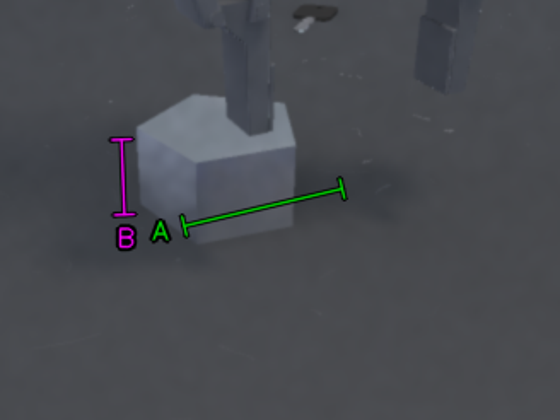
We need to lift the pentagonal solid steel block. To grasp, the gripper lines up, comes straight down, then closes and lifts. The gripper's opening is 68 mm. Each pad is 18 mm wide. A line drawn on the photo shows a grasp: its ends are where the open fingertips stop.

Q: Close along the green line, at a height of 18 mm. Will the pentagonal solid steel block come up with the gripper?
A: No.
